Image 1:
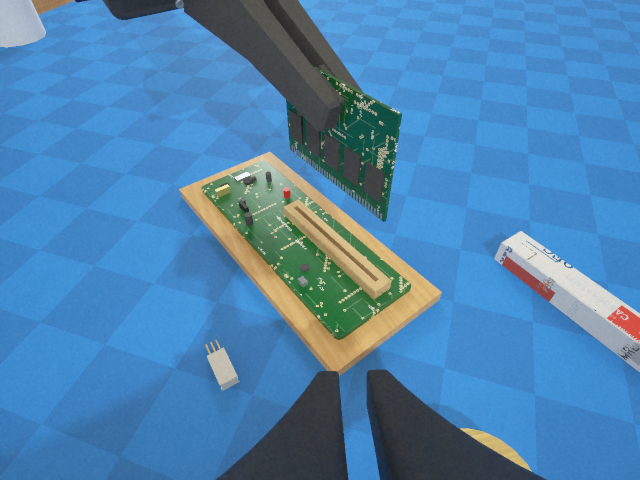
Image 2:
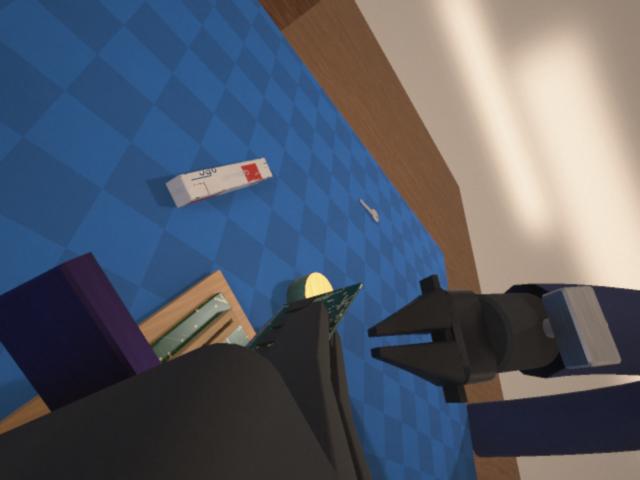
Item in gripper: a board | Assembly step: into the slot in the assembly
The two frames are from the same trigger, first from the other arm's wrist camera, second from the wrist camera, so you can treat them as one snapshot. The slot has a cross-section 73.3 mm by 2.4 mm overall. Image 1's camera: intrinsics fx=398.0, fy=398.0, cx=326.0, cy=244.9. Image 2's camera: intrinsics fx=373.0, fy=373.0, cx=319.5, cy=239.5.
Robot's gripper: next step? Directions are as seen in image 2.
It's lined up and straight, so guide it straight in.
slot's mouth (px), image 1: [332, 240]
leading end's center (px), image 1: [333, 181]
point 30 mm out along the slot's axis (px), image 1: [333, 199]
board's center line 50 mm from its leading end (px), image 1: [334, 81]
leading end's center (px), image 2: [247, 345]
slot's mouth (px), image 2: [192, 357]
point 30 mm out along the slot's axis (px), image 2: [231, 348]
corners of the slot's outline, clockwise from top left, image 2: [138, 405], [230, 319], [232, 322], [140, 409]
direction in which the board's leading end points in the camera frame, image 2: [-0.81, 0.30, 0.50]
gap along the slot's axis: 41.2 mm
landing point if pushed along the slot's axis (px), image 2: [192, 357]
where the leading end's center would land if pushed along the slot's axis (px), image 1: [332, 240]
